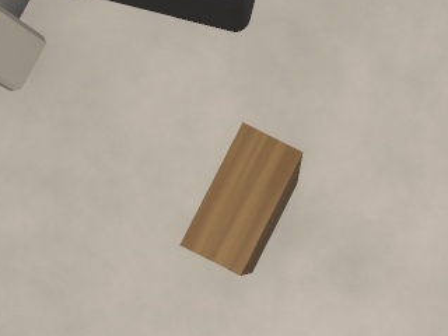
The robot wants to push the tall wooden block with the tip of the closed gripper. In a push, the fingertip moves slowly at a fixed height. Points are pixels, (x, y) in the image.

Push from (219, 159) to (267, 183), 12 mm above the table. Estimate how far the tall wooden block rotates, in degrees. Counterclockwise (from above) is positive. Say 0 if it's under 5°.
-35
